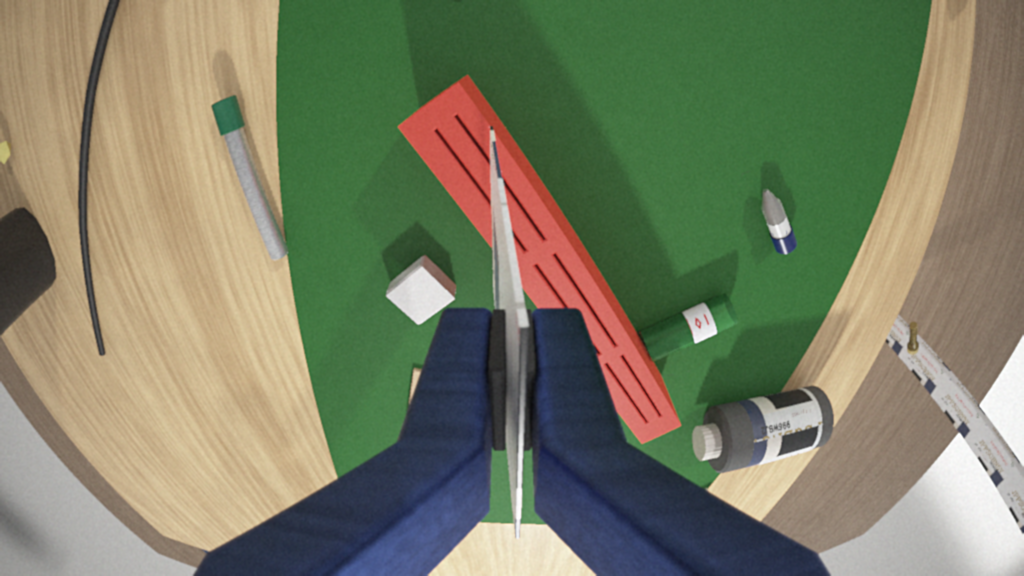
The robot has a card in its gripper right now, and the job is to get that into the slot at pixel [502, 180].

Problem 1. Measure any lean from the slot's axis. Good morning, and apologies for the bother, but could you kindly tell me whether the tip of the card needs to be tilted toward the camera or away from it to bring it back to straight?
Away

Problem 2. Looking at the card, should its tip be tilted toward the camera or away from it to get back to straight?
away

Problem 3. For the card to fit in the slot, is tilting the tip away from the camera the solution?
Yes

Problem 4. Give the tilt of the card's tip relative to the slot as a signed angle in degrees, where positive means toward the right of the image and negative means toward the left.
-3°

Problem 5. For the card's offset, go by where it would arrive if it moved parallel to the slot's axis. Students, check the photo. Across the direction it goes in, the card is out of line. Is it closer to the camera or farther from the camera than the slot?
Farther

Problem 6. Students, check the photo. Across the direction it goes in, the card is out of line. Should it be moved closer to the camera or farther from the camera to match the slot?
Closer

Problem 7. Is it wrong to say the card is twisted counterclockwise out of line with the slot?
Yes

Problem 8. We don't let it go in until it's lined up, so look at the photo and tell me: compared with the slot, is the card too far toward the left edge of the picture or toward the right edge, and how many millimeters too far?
Toward the left edge, 3.0 mm

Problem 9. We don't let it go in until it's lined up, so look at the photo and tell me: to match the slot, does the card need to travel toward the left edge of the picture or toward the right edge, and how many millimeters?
Toward the right edge, 3.0 mm

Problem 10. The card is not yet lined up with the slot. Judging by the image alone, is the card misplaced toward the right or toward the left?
Toward the left
